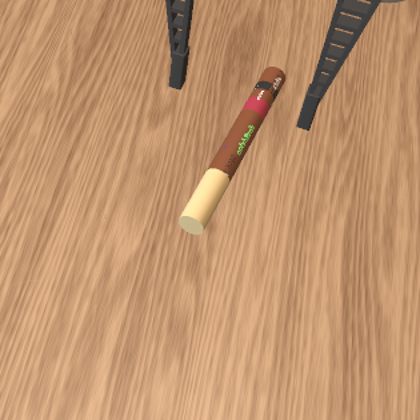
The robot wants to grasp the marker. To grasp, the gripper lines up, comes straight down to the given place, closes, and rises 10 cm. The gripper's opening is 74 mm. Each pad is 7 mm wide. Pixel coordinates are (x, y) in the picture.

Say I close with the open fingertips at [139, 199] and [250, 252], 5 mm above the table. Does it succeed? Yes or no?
Yes
